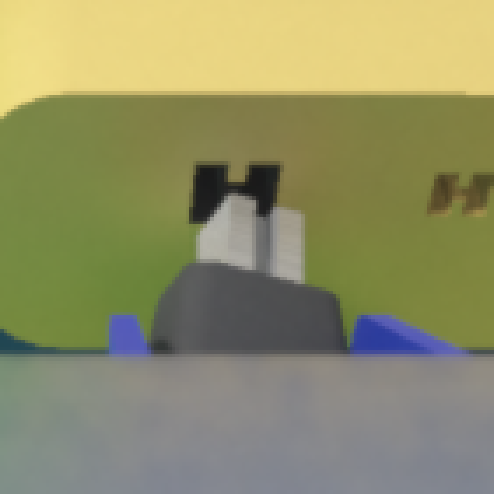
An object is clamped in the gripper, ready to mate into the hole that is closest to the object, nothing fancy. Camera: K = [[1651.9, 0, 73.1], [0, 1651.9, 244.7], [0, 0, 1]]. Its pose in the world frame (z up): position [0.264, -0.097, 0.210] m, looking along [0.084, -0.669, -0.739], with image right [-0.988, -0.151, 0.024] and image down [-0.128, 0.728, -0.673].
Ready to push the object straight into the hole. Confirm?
Not yet. Tilt the object's rear end 7 deg right and 9 deg to the near side, pivoting on its leading end. Roll it 18 deg counterclockwise, as seen from its rear end. Move the object 1.5 mm left and 4.0 mm to the near side. Then slide it straight in.

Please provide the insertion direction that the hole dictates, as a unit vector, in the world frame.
[0.17, -0.99, 0.00]

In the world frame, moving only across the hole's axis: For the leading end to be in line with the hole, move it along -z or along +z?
+z

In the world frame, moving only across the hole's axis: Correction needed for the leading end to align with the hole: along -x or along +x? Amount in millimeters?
2.1 mm +x

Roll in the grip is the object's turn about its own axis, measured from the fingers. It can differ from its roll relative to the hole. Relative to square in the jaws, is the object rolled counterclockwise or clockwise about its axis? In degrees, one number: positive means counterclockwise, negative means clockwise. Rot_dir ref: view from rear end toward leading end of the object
-19

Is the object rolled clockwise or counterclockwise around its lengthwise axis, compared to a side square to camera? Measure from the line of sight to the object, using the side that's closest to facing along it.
clockwise

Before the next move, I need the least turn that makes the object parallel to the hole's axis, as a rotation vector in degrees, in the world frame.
[10, 2, 6]

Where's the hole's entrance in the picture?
(234, 194)

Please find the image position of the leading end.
(250, 221)

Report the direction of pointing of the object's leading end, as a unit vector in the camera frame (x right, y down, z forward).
[0.08, -0.84, 0.54]

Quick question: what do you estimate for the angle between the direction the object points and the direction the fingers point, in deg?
52

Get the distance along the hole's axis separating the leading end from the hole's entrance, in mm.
1.1

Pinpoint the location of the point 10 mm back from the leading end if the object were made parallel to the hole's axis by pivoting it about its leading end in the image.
(258, 284)

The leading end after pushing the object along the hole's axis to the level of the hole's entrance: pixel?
(249, 214)
